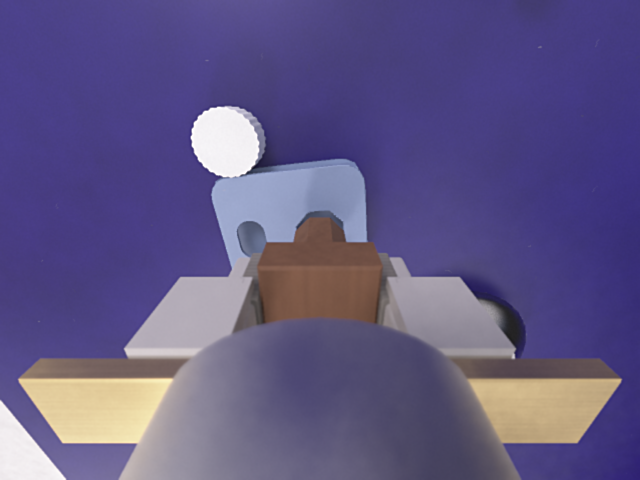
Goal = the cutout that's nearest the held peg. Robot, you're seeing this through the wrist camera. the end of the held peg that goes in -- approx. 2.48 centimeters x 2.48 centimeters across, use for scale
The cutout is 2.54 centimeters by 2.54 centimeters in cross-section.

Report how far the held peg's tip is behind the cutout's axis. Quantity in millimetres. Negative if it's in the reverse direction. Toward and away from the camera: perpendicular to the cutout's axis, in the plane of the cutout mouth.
-1

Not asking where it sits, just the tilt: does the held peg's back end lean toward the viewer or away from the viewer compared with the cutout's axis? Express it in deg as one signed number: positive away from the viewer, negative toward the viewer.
-1

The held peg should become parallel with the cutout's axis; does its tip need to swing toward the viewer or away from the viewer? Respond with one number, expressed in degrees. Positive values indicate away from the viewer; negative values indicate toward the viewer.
-1
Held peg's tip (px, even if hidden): (319, 239)
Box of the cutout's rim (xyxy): [297, 211, 344, 254]
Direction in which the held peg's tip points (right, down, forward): [0.00, -0.42, 0.91]
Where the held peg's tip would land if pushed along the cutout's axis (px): (319, 232)
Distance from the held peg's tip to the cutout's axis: 1 mm
